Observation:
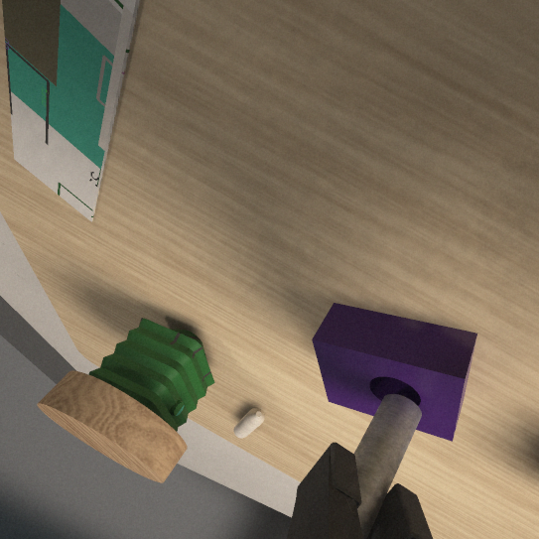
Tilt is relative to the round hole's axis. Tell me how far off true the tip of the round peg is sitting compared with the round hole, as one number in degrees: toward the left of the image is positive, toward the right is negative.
-5°
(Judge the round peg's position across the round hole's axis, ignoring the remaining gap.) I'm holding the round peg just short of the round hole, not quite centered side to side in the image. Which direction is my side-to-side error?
Rightward.
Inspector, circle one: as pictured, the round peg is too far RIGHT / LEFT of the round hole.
Right
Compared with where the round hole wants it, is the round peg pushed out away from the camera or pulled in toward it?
Pushed out
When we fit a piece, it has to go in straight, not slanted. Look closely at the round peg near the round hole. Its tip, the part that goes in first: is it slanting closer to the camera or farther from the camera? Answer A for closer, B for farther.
B
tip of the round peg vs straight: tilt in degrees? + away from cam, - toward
+2°
